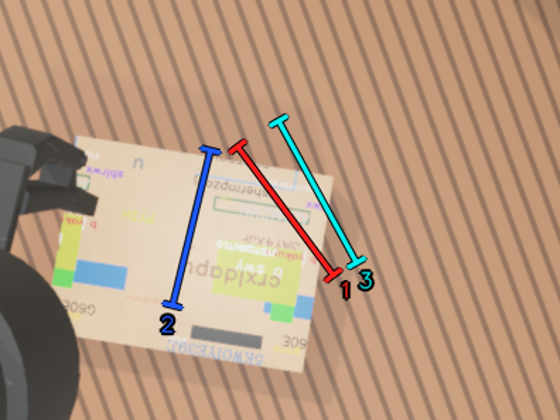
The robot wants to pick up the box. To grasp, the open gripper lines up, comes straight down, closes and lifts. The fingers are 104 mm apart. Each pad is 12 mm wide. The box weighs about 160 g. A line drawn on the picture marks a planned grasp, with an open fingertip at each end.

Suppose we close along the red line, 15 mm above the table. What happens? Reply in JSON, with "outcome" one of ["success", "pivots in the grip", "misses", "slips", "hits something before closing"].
{"outcome": "slips"}
